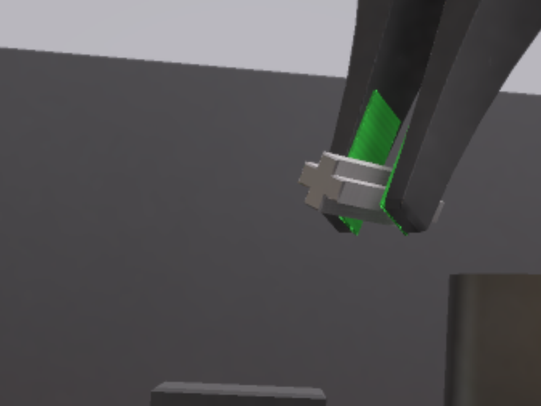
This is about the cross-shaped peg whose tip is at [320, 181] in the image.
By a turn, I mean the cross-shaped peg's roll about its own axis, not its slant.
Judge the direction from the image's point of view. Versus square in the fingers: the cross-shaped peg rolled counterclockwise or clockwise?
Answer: clockwise
